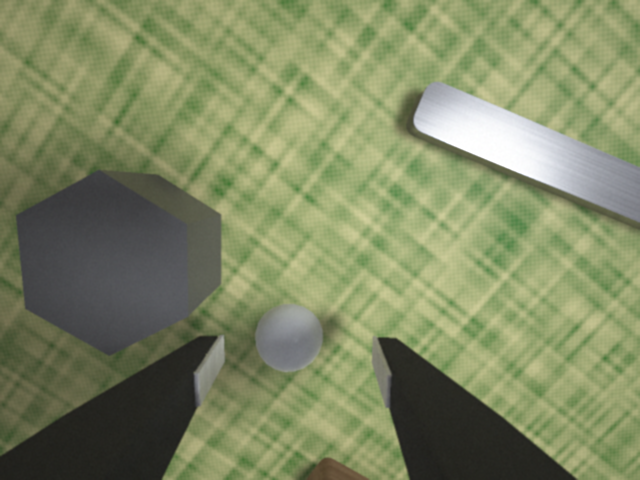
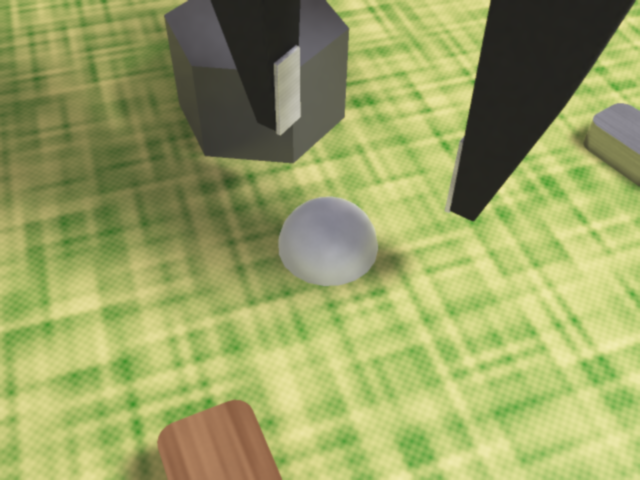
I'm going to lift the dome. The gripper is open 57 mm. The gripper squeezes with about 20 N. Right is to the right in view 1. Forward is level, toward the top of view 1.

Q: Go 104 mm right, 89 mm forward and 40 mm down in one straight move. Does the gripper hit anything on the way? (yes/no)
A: yes
